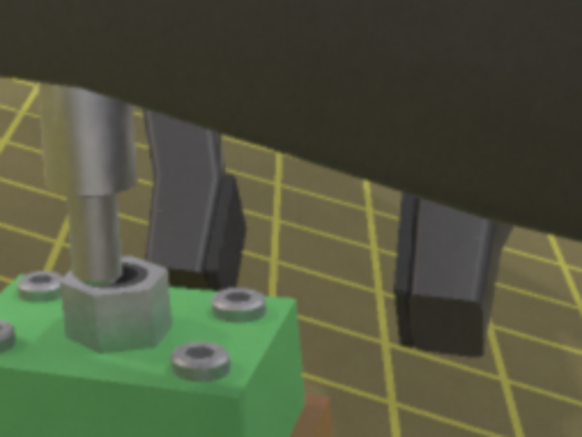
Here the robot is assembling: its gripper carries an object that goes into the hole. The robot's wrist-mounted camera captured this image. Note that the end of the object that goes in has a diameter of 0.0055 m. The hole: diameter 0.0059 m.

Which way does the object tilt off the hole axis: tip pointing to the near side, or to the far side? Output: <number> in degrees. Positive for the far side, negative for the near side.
-2
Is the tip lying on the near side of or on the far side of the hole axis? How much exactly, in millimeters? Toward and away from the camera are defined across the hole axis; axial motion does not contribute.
near side, 11.4 mm
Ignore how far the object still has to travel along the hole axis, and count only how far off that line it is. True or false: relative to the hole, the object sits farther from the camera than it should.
False
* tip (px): (97, 279)
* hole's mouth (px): (113, 275)
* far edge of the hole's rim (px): (112, 266)
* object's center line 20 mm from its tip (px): (85, 102)
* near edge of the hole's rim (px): (114, 284)
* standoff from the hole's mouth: 4.0 mm
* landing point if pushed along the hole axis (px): (101, 314)
